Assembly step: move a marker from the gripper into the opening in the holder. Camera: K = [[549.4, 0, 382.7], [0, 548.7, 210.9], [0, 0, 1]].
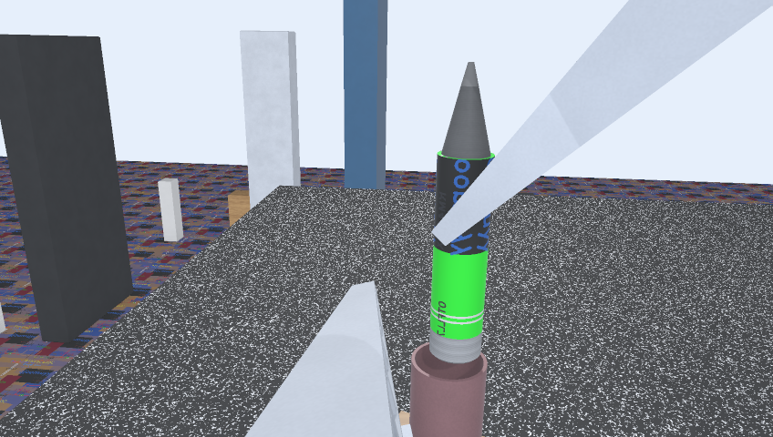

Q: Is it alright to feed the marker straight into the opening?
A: Yes. It's lined up and straight, so push it straight in.
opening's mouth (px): [449, 359]
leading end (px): [454, 351]
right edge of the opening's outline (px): [483, 362]
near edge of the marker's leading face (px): [454, 363]
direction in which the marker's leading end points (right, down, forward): [-0.01, 0.96, 0.29]
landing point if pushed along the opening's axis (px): [454, 359]
